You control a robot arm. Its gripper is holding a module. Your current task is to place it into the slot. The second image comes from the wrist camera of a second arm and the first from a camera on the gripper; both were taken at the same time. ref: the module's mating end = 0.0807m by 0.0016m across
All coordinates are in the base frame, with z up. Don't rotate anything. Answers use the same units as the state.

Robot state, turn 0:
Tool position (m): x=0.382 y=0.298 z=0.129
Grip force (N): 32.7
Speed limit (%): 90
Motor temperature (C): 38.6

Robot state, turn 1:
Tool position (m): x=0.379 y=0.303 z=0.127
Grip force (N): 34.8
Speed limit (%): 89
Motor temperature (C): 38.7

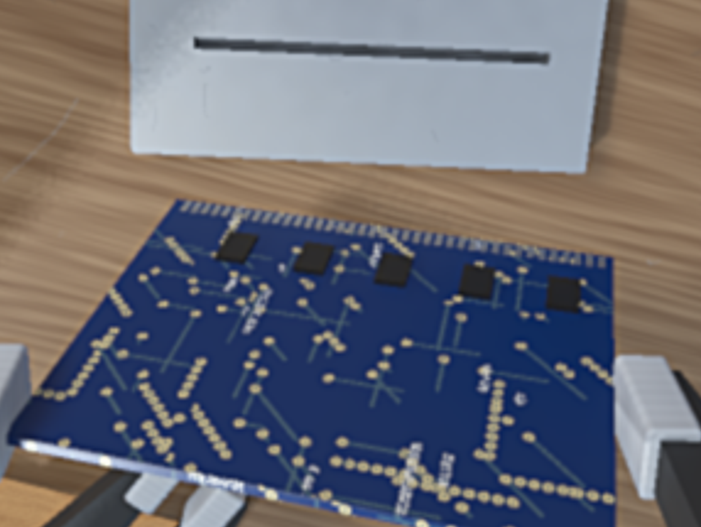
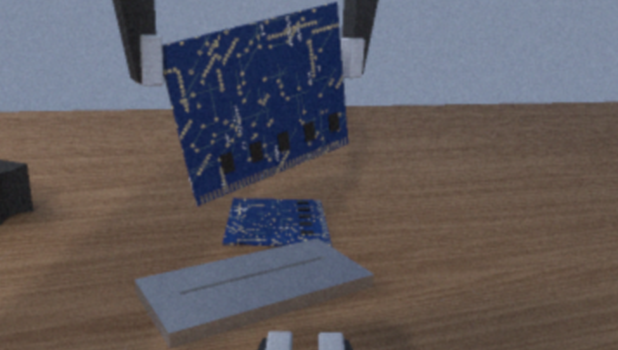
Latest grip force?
34.8 N
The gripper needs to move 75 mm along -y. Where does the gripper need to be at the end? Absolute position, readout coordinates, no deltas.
x=0.379 y=0.228 z=0.127
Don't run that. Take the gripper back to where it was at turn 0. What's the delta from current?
x=0.003 y=-0.005 z=0.002
